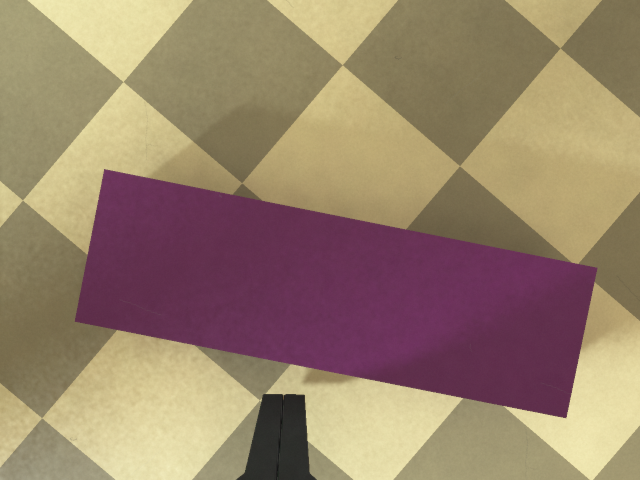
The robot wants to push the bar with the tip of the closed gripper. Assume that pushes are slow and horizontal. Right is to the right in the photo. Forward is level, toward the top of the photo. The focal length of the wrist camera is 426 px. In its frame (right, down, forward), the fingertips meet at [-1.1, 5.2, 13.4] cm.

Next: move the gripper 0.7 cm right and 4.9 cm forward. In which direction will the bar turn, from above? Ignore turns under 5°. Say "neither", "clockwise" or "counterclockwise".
clockwise
